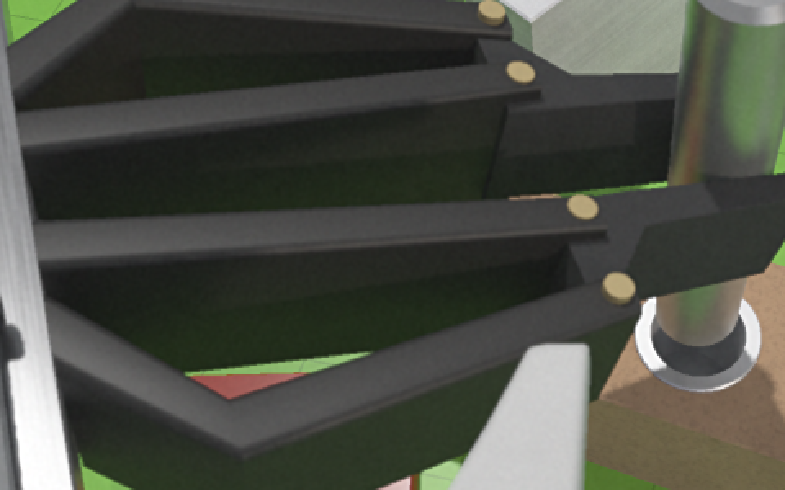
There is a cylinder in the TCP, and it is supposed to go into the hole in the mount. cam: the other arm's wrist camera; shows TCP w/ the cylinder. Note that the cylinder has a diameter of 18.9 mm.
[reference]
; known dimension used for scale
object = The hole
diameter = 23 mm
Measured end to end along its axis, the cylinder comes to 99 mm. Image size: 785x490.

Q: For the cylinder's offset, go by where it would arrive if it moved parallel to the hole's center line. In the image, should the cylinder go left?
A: No

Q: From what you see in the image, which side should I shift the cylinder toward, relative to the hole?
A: The right
